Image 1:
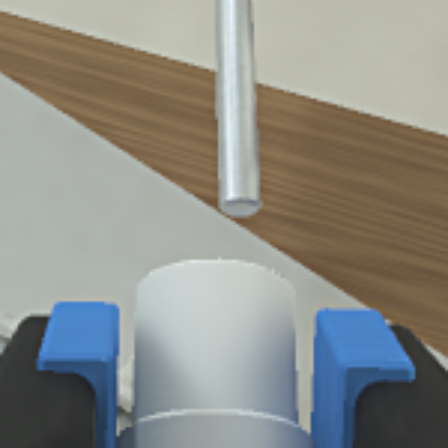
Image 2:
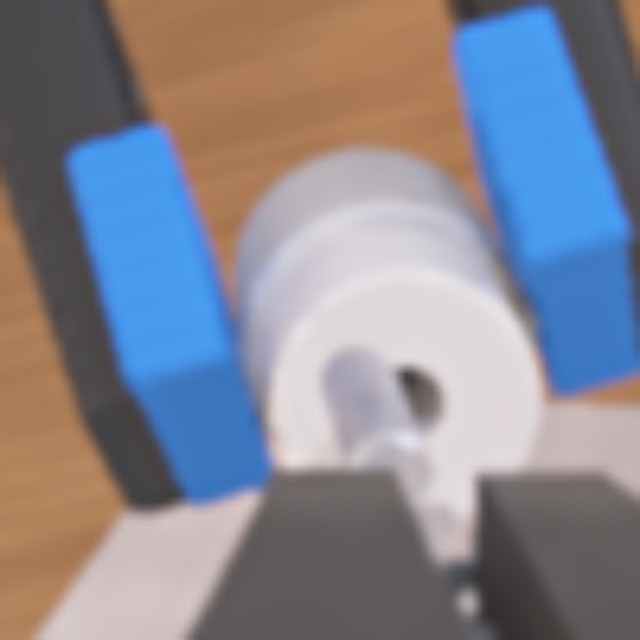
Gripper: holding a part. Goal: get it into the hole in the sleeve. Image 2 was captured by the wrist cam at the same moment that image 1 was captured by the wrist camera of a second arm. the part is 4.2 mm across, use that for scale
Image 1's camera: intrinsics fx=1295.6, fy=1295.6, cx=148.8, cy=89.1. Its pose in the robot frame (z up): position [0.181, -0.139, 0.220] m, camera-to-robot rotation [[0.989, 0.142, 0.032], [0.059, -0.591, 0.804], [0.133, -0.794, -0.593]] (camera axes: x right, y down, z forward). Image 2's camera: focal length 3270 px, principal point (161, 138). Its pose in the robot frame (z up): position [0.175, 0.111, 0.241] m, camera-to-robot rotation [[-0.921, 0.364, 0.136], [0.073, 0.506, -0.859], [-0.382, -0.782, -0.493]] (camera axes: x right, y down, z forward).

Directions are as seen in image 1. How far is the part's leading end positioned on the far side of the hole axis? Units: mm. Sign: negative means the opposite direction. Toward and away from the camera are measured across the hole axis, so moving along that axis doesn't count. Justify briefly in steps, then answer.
Image 1: leading end at (240, 210), hole at (214, 289)
Image 2: leading end at (356, 380), hole at (407, 403)
Let g be the gap along the axis, d the offset away from image 1's camera, and s the offset to the right in image 1
s ≈ 2.7 mm
In image 1 it looks 7.9 mm out along the axis: 0.92 g - 0.39 d = 7.9
In image 2 it looks -2.1 mm out along the axis: 0.24 g + 0.97 d - 0.08 s = -2.1
Solving: g = 7.0 mm, d = -3.7 mm
Answer: -3.7
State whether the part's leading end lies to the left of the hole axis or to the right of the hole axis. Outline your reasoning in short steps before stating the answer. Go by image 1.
Leading end at (240, 210), hole at (214, 289)
Gap along the axis ≈ 7.0 mm
Pushed straight in, it lands at (241, 274)
Its miss has a component of 26.8 px to the right
Scale that way ≈ 10.09 px/mm
Offset = 26.8 / 10.09 = 2.7 mm
Answer: right
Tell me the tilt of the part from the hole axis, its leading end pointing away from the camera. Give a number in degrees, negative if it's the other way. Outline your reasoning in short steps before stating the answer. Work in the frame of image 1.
Leading end at (240, 210)
20 mm back along its center line: (234, 41)
If it were straight, that would be at (237, 44)
The difference has a component of 3.5 px nearer to the camera
At about 5.09 px/mm, that's 3.5 / 5.09 = 0.7 mm
Its back end leans asin(0.7 / 20) = 2° that way, so its leading end points further from the camera
Answer: +2
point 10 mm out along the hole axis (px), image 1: (214, 200)
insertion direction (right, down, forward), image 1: [-0.02, 0.85, -0.52]
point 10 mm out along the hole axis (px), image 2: (420, 444)
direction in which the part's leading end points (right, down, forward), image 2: [-0.01, -0.11, 0.99]
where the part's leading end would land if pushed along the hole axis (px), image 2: (348, 354)
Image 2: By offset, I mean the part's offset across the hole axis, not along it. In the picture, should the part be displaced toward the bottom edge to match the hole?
Yes
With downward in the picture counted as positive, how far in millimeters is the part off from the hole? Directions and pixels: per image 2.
-3.0 mm
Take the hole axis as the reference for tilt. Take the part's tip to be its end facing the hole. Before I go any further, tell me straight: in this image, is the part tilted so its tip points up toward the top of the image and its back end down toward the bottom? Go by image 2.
No
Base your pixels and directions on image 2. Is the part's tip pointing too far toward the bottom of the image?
Yes
